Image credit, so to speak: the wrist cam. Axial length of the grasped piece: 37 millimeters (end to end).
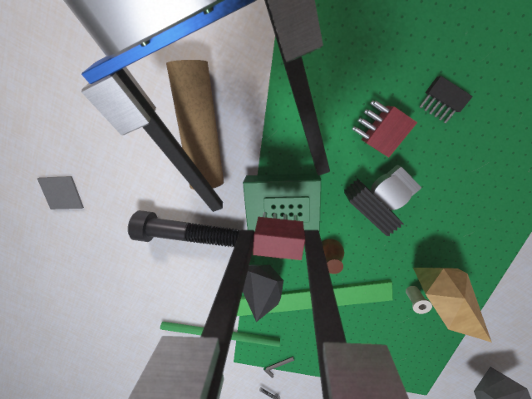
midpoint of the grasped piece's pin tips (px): [279, 219]
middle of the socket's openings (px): [286, 210]
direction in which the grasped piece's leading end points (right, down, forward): [0.08, -0.43, 0.90]
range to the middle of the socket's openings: 22.9 cm
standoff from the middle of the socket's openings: 31 mm
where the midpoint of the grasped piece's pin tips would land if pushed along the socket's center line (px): [280, 203]
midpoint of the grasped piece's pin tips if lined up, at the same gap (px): [286, 227]
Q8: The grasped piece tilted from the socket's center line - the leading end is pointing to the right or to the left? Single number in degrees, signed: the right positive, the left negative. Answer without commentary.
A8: 0
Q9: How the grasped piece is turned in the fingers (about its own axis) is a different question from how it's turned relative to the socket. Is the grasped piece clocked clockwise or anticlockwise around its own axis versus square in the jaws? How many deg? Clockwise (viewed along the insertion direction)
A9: clockwise, 7°
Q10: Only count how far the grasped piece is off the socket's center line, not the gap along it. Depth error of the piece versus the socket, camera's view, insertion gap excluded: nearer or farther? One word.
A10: nearer
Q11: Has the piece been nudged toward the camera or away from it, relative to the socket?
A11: Toward it
